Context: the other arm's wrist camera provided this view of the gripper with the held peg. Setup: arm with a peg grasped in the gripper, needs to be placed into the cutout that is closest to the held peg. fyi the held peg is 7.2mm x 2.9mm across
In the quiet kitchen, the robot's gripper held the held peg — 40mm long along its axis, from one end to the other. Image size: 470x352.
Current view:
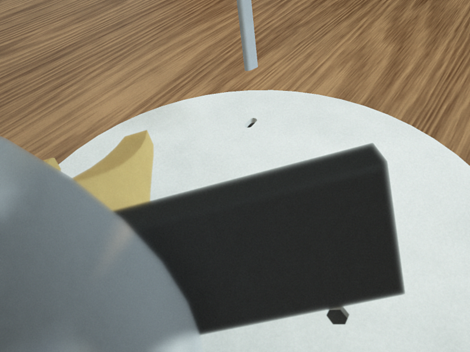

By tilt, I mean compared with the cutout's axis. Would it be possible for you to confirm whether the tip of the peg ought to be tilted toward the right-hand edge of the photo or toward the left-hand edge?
It ought to be tilted toward the left-hand edge.
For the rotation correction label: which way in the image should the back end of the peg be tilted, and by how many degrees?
Right, 3.7°
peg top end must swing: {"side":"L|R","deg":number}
{"side":"R","deg":3.7}
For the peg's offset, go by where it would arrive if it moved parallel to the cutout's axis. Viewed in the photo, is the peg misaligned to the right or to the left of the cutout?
Right
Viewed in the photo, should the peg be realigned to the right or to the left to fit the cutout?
Left
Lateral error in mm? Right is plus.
1.3 mm
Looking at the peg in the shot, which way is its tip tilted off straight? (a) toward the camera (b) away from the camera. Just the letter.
a
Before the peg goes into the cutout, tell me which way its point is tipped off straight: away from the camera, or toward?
Toward
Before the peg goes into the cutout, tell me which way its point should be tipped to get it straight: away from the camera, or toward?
Away
